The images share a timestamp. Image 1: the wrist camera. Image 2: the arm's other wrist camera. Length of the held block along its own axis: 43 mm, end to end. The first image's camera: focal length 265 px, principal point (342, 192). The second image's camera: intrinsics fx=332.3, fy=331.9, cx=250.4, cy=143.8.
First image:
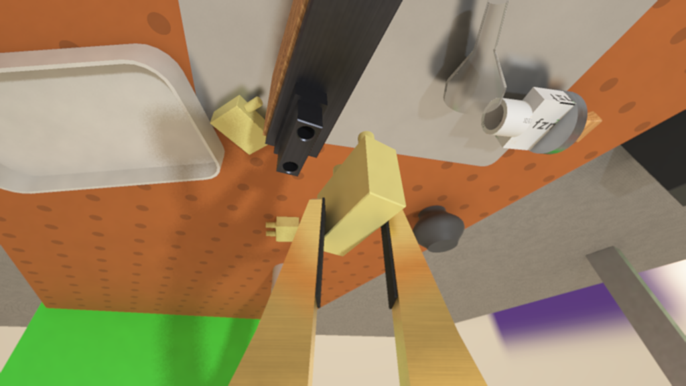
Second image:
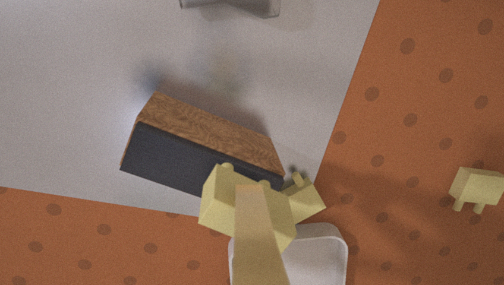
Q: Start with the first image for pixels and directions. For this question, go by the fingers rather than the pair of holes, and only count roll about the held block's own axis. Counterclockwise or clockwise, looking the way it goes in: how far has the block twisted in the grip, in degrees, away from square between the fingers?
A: clockwise, 29 degrees
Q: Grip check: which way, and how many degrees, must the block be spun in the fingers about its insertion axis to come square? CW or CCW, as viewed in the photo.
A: CCW 29°
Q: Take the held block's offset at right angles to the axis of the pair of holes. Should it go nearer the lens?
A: Yes
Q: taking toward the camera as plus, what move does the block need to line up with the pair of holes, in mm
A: +2.2 mm
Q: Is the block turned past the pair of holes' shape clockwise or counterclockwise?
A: clockwise
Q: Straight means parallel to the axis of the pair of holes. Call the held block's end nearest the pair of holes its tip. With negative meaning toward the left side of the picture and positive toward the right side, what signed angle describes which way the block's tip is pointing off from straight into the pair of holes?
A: +5°
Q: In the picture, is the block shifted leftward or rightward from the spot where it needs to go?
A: It's shifted rightward.
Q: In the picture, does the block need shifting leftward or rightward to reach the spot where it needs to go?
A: It needs shifting leftward.
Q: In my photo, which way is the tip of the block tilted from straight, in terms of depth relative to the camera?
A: Away from the camera
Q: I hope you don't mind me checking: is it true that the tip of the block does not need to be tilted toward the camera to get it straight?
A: No
